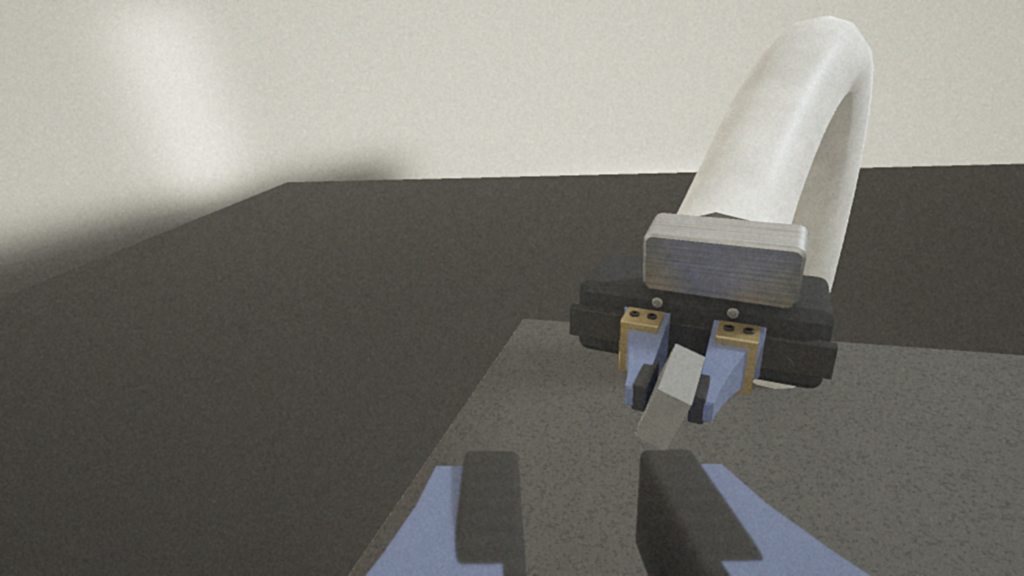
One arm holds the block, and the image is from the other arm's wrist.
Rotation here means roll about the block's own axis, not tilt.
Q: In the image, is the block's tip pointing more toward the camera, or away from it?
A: Toward

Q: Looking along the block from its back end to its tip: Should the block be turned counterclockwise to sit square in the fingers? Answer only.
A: No

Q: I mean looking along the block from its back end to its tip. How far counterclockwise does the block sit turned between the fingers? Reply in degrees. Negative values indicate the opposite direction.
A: 18

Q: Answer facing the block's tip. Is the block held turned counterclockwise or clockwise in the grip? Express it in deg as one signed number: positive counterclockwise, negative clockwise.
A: -18
